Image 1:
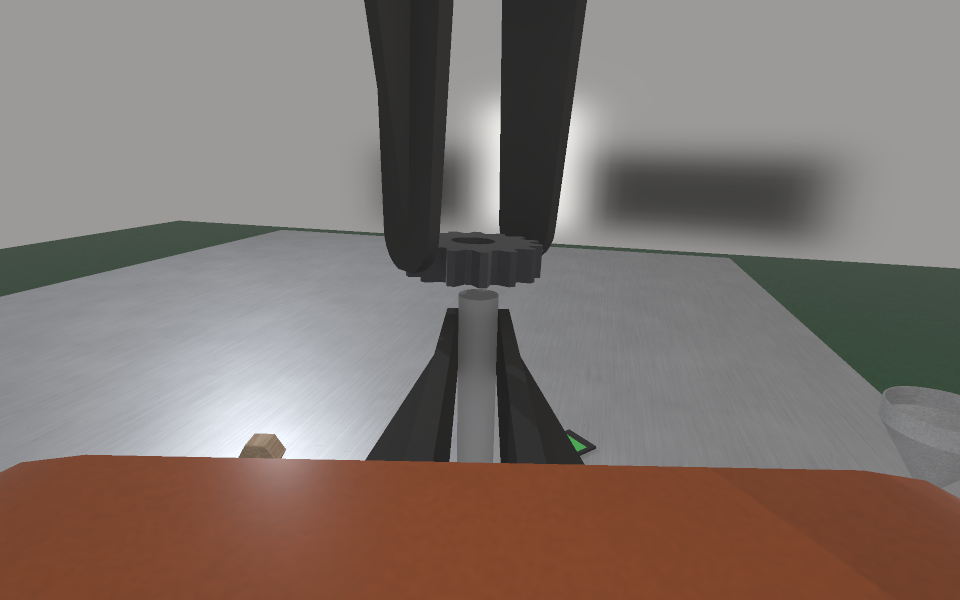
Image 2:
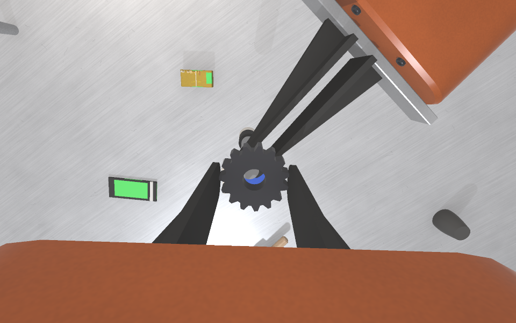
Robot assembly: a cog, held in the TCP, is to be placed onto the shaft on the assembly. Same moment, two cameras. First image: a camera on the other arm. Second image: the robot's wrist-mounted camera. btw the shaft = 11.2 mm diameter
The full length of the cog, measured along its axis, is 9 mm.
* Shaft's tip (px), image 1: (478, 294)
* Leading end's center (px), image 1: (471, 272)
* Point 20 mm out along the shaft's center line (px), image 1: (480, 222)
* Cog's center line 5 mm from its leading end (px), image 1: (472, 253)
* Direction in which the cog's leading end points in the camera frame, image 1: [-0.04, 0.96, 0.26]
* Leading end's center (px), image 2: (254, 174)
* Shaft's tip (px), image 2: (249, 170)
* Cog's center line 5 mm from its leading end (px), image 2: (254, 177)
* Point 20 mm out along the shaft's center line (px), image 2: (249, 183)
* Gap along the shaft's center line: 6.8 mm
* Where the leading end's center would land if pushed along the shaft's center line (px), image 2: (254, 169)
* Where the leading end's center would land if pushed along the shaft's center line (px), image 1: (471, 296)
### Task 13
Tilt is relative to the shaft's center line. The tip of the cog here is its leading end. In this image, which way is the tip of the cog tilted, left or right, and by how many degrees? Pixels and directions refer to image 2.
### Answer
Right, 2 degrees
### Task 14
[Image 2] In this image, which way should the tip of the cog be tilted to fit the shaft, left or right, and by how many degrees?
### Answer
Left, 2 degrees
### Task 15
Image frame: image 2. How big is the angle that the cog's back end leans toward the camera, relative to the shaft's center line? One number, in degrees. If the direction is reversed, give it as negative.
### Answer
-1
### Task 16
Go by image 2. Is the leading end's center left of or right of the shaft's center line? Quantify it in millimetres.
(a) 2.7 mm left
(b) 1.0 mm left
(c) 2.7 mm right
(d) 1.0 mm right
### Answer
c
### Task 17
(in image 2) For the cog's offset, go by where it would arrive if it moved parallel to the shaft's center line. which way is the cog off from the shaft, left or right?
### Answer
right
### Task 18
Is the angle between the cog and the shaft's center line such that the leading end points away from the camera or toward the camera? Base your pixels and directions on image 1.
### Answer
Toward
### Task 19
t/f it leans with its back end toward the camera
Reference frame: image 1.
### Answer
false
